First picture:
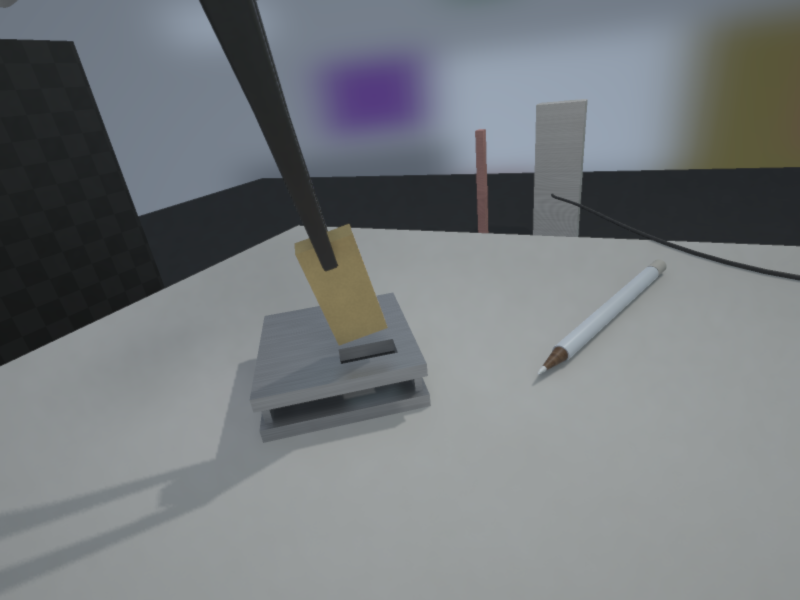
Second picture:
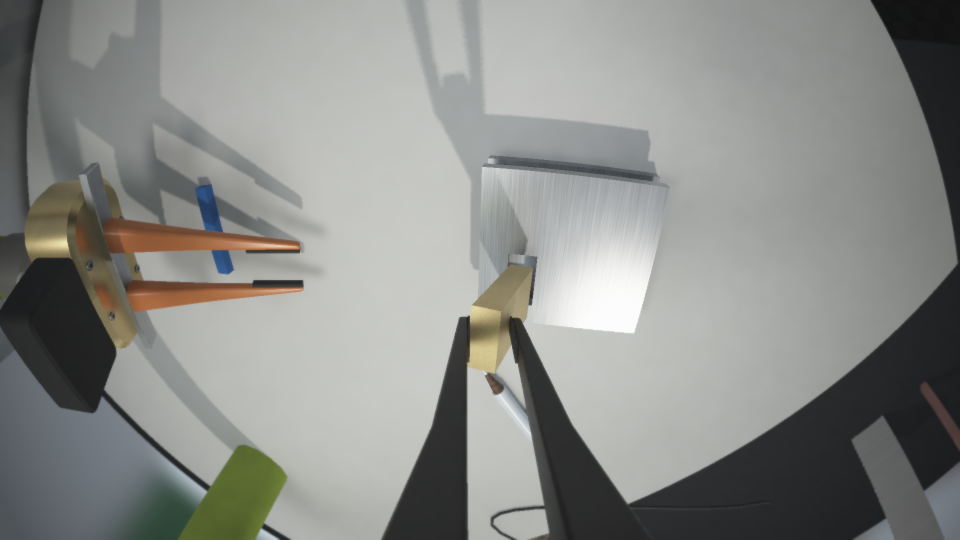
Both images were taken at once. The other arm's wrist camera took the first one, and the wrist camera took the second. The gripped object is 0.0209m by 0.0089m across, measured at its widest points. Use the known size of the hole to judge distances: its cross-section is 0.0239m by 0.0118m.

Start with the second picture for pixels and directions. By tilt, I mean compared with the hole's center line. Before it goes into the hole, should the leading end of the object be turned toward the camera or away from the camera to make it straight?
toward

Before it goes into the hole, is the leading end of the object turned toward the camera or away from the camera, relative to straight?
away

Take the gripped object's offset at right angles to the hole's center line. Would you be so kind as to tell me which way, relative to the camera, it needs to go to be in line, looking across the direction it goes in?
Away from the camera

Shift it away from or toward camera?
Away

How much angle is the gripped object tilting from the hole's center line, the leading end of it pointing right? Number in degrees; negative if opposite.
10.3

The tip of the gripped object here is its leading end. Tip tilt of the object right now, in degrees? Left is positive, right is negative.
-10.3°
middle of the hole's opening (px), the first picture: [367, 351]
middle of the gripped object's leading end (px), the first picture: [361, 330]
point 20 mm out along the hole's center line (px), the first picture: [360, 308]
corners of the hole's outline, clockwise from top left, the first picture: [338, 349], [392, 338], [397, 352], [340, 364]
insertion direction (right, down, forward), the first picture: [0.11, 0.90, 0.43]
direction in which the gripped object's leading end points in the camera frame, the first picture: [0.26, 0.77, 0.59]
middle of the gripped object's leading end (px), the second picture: [518, 291]
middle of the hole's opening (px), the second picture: [520, 280]
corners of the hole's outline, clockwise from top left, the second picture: [508, 253], [537, 256], [532, 305], [504, 302]
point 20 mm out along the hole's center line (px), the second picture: [516, 307]
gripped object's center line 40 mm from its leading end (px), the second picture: [487, 334]
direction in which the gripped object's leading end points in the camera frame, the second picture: [0.31, -0.28, 0.91]
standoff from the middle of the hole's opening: 10 mm
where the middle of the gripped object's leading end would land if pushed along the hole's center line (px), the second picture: [521, 278]
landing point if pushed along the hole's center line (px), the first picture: [365, 351]

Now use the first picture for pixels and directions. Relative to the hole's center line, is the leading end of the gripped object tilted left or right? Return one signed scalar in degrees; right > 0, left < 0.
10.5
